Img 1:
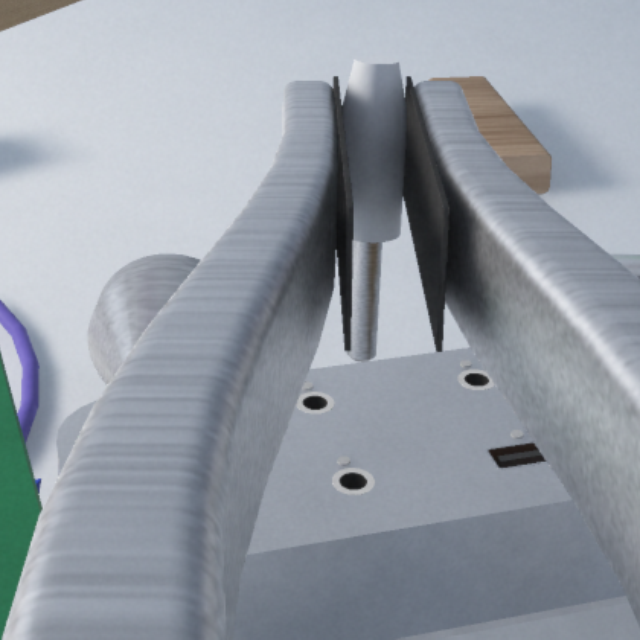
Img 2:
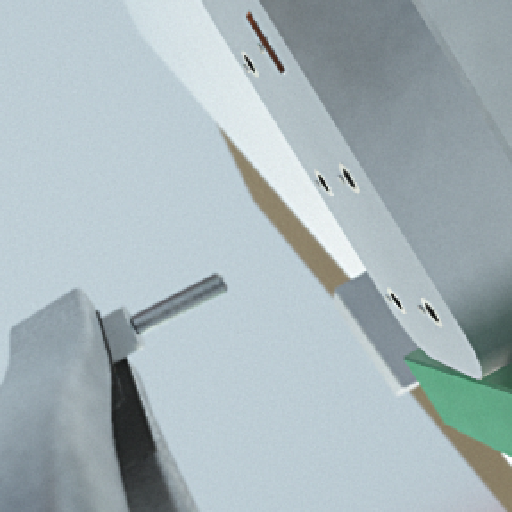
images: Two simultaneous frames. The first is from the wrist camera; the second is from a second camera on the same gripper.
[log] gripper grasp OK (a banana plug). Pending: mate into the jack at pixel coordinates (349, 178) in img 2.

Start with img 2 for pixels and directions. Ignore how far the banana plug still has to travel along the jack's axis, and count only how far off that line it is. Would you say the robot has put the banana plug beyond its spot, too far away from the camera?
No
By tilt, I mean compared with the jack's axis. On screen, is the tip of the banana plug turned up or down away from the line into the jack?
down
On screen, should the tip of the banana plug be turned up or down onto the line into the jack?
up
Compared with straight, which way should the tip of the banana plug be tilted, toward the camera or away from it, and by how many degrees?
Away from the camera, 5°
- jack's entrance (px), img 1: [353, 481]
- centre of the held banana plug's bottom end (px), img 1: [361, 357]
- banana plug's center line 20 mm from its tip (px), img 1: [368, 216]
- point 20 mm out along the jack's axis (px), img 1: [355, 367]
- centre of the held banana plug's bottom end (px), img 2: [224, 280]
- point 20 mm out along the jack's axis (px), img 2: [252, 237]
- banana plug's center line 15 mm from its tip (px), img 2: [148, 319]
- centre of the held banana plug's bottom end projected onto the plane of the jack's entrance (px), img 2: [375, 190]
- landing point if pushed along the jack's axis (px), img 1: [357, 534]
